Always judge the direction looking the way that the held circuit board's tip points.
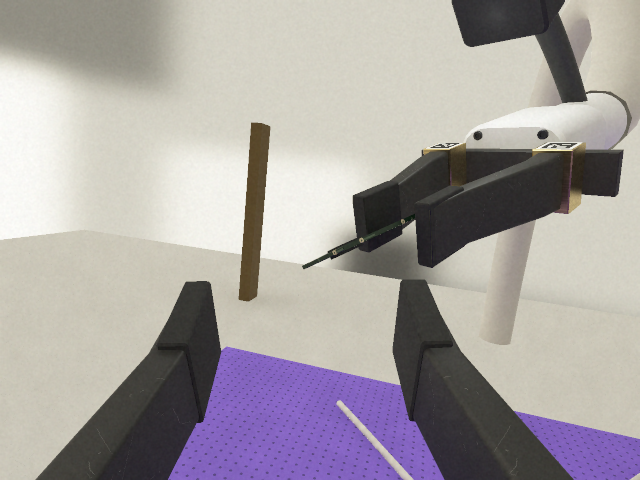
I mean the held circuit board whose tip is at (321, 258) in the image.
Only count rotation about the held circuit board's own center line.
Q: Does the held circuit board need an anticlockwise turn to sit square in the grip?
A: Yes

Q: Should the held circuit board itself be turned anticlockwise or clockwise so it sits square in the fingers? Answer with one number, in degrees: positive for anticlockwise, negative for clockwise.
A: 28
